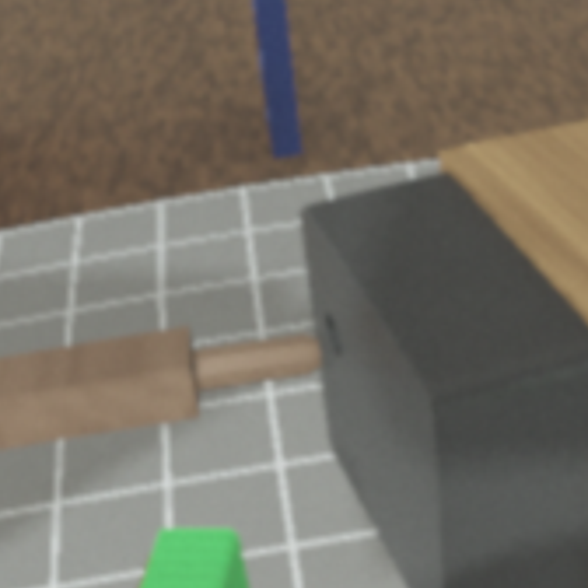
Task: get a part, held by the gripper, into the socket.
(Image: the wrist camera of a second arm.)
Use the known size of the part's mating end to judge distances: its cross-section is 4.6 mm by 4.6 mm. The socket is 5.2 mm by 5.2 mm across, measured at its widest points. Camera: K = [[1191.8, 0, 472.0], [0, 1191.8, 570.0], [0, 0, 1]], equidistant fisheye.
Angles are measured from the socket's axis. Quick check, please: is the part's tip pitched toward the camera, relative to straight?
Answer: Yes

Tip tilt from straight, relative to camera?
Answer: 11° toward the camera.

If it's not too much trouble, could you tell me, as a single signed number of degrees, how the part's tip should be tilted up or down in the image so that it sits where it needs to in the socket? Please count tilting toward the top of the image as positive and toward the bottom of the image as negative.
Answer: +8°

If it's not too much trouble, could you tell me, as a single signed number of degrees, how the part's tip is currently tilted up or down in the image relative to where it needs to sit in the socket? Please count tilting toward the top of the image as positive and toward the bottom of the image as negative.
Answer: -8°
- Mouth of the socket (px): (333, 334)
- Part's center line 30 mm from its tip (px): (64, 392)
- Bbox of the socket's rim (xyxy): [325, 311, 341, 357]
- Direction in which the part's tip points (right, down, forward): [0.98, -0.15, 0.11]
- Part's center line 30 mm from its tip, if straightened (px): (67, 431)
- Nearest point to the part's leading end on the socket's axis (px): (315, 339)
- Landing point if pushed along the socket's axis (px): (337, 348)
